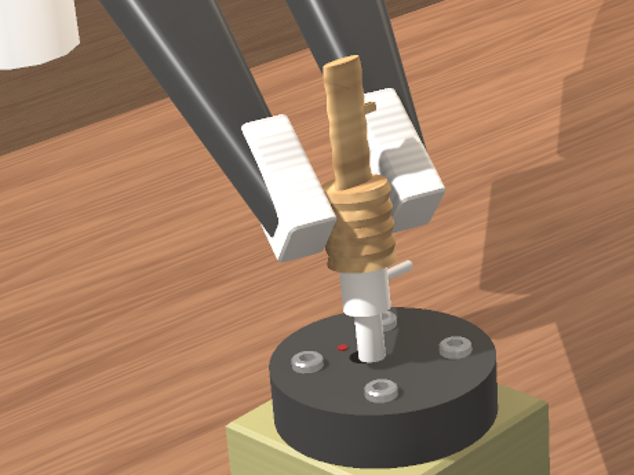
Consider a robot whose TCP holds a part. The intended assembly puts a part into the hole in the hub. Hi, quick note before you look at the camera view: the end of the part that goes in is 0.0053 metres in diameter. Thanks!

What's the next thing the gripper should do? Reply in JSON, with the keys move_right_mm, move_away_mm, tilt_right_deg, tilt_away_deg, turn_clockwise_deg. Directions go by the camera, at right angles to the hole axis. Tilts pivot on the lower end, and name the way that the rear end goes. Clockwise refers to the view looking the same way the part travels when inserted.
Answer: {"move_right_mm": -1.7, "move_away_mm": 4.0, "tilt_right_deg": 2, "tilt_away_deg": -7, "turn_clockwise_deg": 0}
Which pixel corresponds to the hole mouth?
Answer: [363, 356]
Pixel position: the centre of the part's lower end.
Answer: [372, 357]
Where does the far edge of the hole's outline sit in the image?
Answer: [363, 350]
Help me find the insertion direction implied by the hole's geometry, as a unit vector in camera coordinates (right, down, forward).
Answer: [0.13, 0.86, 0.49]
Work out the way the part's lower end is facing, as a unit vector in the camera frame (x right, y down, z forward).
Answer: [0.15, 0.91, 0.38]
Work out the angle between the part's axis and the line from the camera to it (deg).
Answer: 68.2
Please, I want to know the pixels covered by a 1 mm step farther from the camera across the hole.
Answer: 2.4
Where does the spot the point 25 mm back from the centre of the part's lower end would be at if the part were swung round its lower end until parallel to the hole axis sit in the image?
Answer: [364, 242]
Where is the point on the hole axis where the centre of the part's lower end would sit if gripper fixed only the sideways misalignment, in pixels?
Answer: [363, 348]
